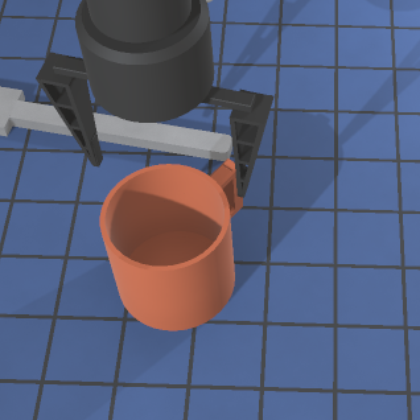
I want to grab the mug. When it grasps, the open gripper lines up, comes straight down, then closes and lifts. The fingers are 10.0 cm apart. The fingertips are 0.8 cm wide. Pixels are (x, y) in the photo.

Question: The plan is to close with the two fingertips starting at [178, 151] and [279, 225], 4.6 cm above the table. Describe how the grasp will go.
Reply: It's held firmly, and lifts cleanly.
